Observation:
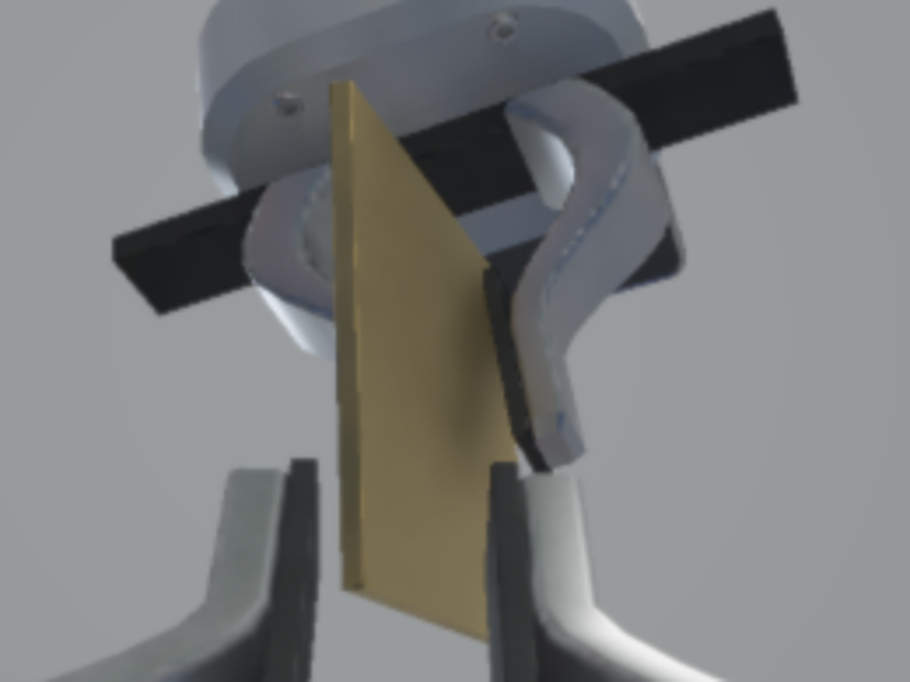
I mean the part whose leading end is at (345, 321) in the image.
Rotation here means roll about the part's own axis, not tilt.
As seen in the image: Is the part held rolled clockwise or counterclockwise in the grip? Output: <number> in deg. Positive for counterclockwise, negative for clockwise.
-11
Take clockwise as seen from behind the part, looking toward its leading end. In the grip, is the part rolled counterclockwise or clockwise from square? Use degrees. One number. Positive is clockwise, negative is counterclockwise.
-11
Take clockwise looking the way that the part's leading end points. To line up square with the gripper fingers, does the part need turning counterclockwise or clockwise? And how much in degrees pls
11° clockwise
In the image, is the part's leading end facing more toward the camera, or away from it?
toward
